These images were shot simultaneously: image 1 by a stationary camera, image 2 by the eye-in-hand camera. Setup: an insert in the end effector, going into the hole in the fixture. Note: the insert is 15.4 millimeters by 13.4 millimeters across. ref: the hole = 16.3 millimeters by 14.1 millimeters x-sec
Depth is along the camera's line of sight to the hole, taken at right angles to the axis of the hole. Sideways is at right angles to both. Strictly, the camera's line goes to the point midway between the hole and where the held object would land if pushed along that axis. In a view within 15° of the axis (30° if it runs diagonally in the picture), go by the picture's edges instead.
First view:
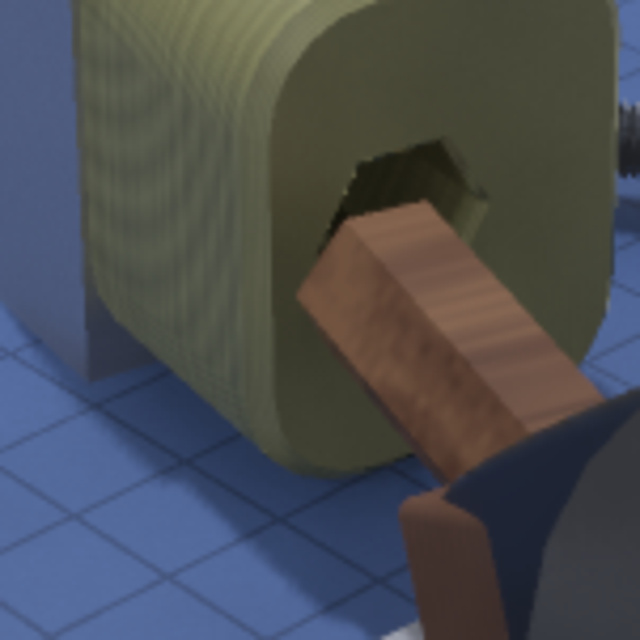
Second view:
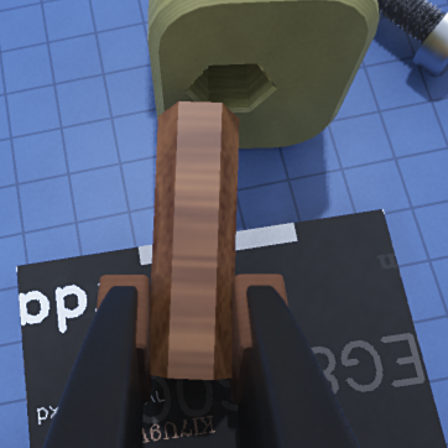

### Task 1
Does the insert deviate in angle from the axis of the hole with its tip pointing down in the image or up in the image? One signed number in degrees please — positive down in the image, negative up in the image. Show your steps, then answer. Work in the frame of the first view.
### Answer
Tip at (377, 275)
20 mm back along its center line: (499, 416)
If it were straight, that would be at (511, 382)
The difference has a component of 35.4 px down in the image
At about 12.64 px/mm, that's 35.4 / 12.64 = 2.8 mm
Its back end leans asin(2.8 / 20) = 8° that way, so its tip points up in the image
Final answer: -8

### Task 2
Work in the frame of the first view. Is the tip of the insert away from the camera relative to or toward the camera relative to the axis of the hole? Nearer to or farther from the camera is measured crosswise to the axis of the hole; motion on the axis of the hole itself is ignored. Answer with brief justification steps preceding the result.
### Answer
The first view: tip at (377, 275), hole at (404, 228)
The second view: tip at (198, 117), hole at (230, 90)
Let g be the gap along the axis, d the offset away from the first view's camera, and s the offset downward in the first view
s ≈ 4.5 mm
In the first view it looks 0.6 mm out along the axis: 0.68 g + 0.74 d - 0.01 s = 0.6
In the second view it looks -6.2 mm across the axis (right is positive): 0.62 d - 0.79 s = -6.2
Solving: g = 5.6 mm, d = -4.3 mm
Final answer: Toward

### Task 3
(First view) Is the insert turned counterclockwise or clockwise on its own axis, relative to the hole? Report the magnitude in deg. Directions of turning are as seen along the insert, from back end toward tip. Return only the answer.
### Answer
2 degrees clockwise
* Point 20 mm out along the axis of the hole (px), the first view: (537, 329)
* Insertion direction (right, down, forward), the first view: [-0.52, -0.37, 0.77]
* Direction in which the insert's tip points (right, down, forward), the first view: [-0.47, -0.51, 0.72]
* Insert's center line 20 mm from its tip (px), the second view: (194, 220)
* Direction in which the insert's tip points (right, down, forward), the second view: [0.04, -0.99, 0.10]
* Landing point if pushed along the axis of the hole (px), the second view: (198, 91)
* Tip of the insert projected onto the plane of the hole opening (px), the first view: (341, 247)
